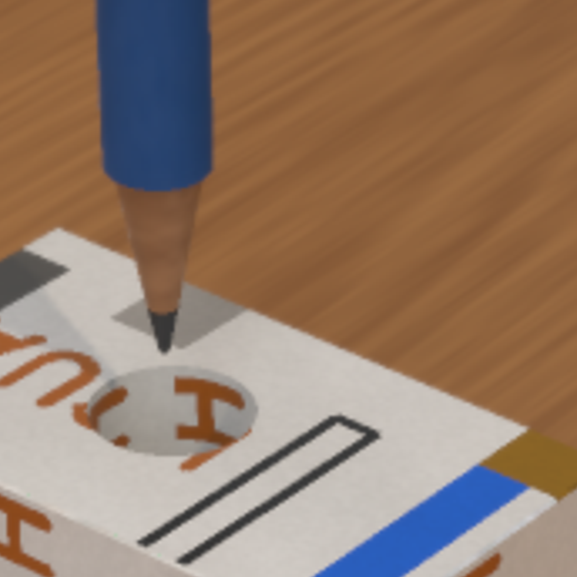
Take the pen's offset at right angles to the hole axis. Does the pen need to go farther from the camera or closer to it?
Farther from the camera, by 2 mm.
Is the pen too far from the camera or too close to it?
Too close to the camera, by 2 mm.
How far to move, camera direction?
2 mm away from the camera.
